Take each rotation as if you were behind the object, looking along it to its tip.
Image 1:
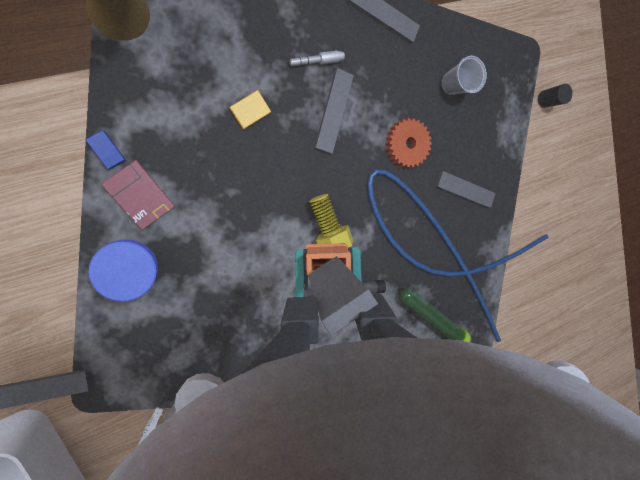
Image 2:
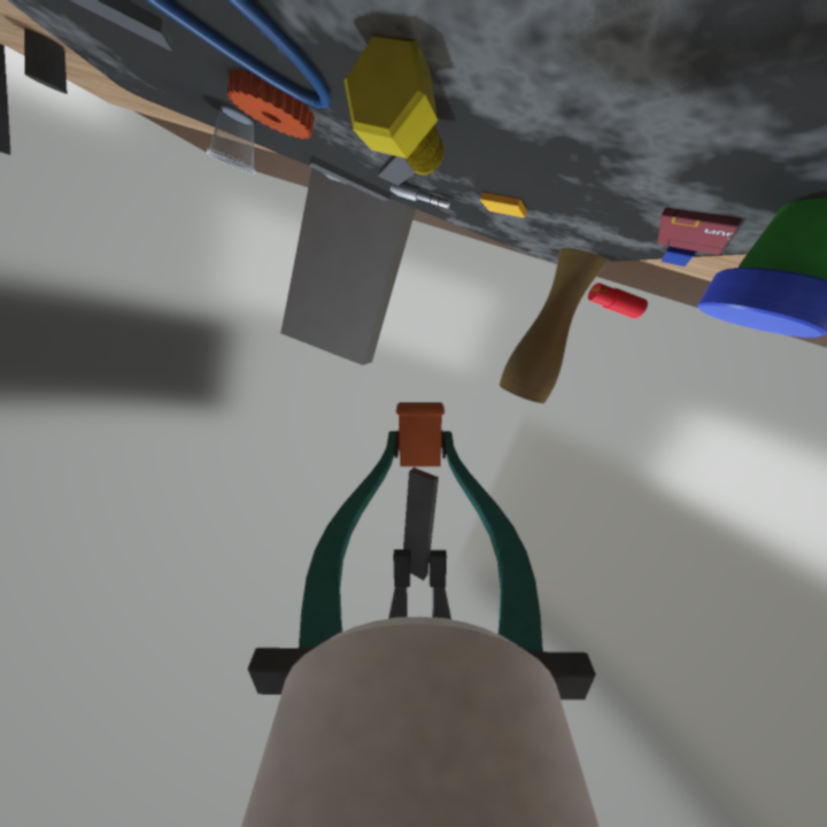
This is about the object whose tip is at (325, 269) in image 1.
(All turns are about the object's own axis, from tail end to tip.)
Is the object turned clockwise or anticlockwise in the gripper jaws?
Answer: anticlockwise
